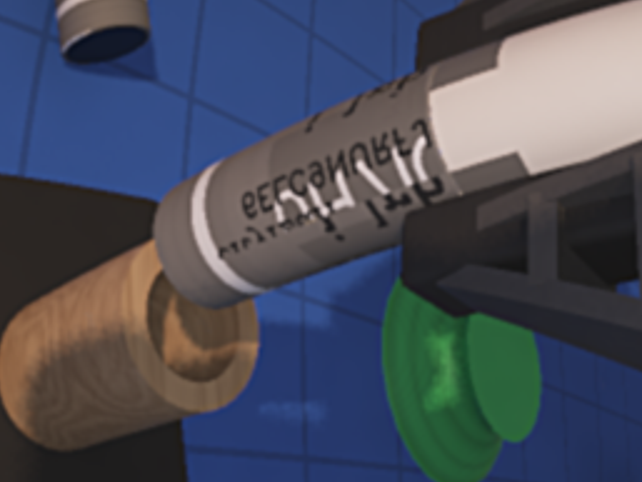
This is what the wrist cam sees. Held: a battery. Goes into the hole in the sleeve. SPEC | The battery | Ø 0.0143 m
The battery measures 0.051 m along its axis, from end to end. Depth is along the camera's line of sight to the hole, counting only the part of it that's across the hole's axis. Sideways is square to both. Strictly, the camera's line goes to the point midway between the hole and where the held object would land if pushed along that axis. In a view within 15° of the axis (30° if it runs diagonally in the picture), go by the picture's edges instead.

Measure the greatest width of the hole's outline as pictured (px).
125 px
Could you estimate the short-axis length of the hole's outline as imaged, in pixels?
91 px
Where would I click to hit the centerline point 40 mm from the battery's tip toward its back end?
[567, 110]
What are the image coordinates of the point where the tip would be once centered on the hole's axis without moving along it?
[252, 300]
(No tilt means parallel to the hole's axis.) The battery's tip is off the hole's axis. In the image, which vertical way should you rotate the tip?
Up
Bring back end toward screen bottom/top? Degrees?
Toward screen bottom, 2°
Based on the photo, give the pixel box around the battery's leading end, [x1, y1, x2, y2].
[151, 181, 253, 310]
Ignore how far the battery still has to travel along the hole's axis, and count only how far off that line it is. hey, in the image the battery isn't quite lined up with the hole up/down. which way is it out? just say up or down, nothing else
up
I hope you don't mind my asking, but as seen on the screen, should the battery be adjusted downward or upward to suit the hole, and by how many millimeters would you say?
Downward, 7 mm
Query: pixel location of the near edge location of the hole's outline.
[151, 340]
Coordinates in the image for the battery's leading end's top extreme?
[183, 182]
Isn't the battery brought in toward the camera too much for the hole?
Yes
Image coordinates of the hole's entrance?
[195, 320]
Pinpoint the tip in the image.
[205, 245]
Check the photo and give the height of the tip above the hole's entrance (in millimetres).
9 mm
